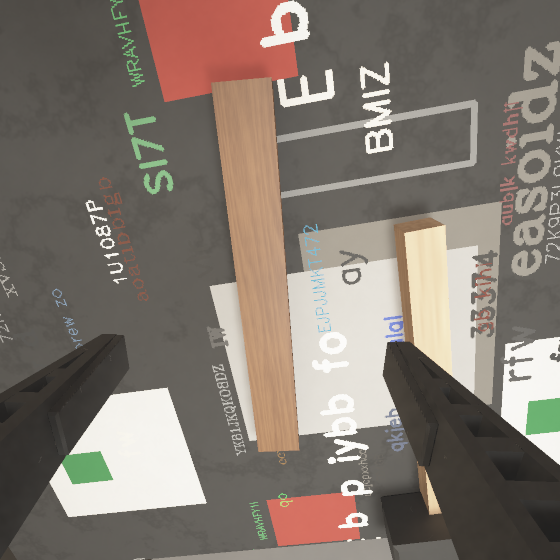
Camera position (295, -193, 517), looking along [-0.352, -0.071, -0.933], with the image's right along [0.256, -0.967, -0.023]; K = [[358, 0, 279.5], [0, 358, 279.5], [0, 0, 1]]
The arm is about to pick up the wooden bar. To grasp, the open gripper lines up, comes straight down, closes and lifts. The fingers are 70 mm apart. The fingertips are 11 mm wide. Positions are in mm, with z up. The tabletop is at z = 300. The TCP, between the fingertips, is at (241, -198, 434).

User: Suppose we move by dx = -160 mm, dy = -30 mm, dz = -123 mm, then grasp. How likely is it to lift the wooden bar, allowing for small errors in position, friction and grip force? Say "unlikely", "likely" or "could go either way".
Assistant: could go either way

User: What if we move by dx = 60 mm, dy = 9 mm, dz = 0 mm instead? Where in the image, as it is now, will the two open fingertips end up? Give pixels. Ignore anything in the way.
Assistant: (115, 110) and (446, 115)

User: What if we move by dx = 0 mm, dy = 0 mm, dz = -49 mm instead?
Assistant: (178, 285) and (353, 289)

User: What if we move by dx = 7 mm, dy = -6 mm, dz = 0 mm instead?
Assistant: (153, 333) and (416, 340)

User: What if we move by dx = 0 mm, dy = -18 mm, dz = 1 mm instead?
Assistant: (191, 368) and (447, 375)

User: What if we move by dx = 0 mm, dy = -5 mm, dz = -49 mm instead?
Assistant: (190, 287) and (364, 291)

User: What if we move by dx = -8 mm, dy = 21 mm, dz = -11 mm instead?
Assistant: (72, 337) and (302, 343)

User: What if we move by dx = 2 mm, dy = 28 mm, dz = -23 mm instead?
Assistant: (70, 287) and (286, 293)
